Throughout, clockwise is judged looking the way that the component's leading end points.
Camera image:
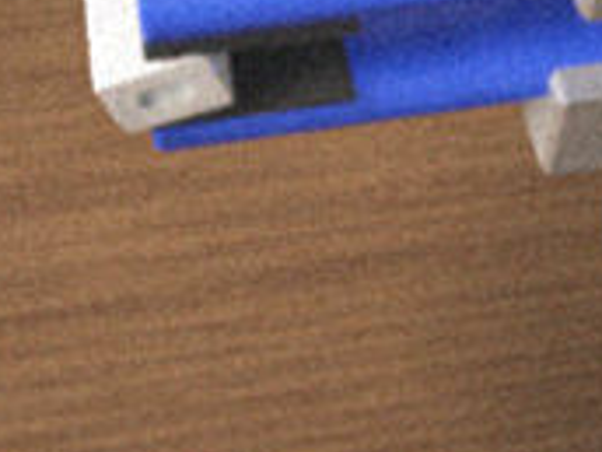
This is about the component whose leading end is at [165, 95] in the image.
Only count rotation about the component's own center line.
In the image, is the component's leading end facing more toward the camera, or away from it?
Toward
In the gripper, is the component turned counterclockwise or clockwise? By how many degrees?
16 deg clockwise
